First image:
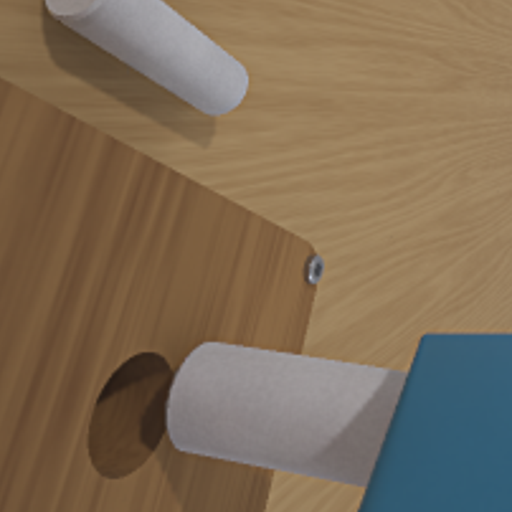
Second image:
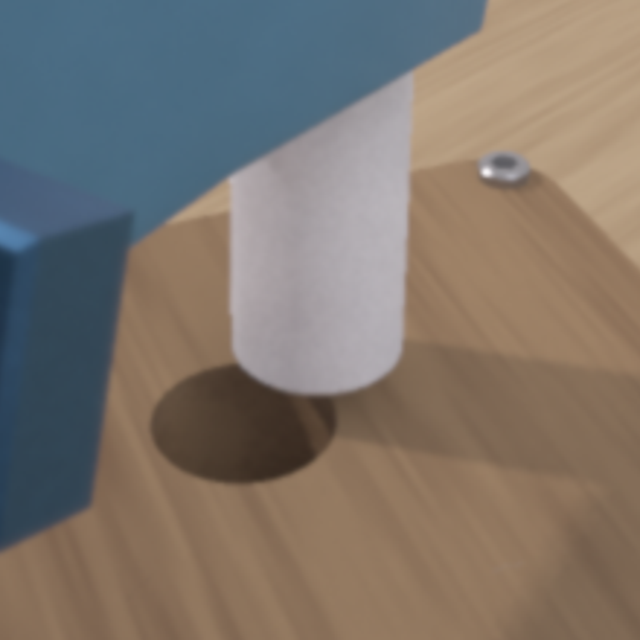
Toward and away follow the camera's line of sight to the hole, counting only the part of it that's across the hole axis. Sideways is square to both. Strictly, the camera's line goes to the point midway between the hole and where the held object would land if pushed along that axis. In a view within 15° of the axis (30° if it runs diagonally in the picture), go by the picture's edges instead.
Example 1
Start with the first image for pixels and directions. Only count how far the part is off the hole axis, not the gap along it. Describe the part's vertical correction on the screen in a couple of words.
Move it down

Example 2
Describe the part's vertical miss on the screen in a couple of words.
Too far up

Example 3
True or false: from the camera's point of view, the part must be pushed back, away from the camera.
False

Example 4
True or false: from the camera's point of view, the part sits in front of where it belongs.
False

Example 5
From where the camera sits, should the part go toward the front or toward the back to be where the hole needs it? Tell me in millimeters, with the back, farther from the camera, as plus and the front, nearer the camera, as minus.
-9.5 mm
